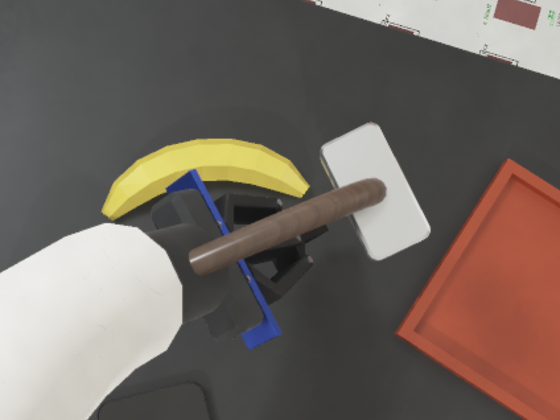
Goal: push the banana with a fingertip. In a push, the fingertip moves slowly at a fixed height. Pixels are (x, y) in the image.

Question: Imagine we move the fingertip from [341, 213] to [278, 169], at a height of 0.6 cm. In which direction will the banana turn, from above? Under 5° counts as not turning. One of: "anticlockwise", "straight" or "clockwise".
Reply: anticlockwise

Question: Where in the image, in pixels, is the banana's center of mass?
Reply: [202, 170]

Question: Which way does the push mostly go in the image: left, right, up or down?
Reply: left
